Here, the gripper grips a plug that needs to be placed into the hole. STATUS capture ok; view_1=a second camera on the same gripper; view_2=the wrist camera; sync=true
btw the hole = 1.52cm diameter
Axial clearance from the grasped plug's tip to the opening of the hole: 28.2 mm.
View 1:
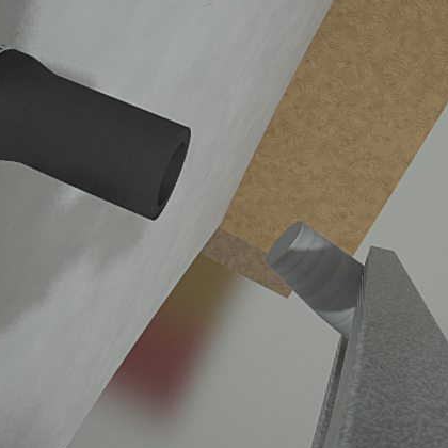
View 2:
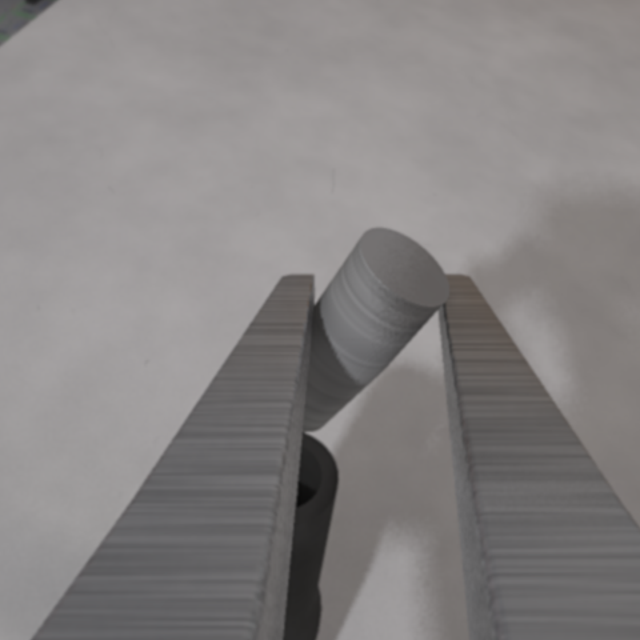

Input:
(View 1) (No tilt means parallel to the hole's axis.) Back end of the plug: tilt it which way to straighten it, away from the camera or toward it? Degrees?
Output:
Toward the camera, 12°

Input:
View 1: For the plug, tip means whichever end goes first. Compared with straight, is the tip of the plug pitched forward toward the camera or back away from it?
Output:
The tip is pitched forward toward the camera.

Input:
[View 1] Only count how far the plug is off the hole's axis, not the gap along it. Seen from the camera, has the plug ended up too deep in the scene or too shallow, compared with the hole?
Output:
Too shallow

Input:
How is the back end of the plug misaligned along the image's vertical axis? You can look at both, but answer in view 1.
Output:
Tilted down

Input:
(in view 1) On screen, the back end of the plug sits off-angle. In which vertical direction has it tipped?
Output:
Down
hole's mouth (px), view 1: x=171, y=174
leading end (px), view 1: x=283, y=242
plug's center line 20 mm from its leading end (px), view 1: x=350, y=298
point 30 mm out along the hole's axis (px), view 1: x=297, y=223
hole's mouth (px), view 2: x=283, y=474
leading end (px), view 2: x=299, y=401
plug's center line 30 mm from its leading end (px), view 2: x=393, y=280
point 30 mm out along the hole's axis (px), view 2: x=299, y=360
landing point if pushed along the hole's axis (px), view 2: x=282, y=510
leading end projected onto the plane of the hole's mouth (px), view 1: x=158, y=192

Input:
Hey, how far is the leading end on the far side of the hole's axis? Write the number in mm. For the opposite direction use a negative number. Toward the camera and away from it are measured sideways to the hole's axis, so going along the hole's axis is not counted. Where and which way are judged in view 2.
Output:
-7.6
